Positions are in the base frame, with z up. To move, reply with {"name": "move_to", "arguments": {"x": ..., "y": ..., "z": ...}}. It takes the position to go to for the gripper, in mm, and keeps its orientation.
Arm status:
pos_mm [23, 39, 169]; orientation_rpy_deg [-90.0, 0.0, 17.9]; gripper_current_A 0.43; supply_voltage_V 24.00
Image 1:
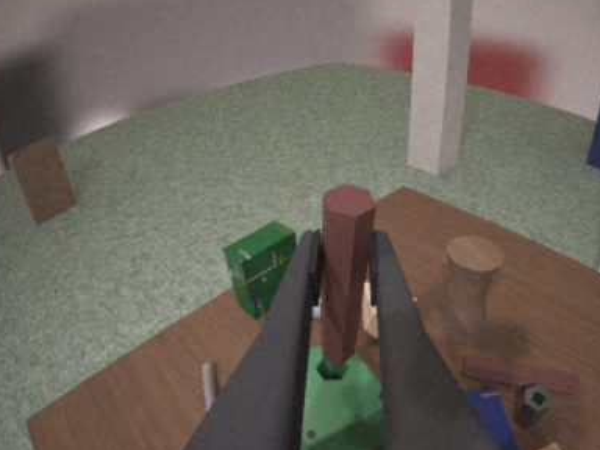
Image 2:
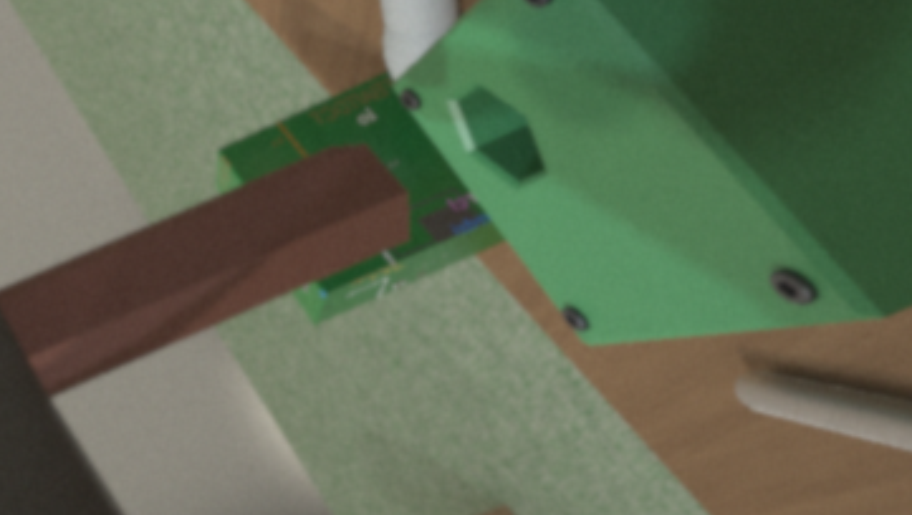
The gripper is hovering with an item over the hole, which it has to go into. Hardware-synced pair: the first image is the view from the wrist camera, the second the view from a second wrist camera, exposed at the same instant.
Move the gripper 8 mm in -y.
{"name": "move_to", "arguments": {"x": 23, "y": 31, "z": 169}}
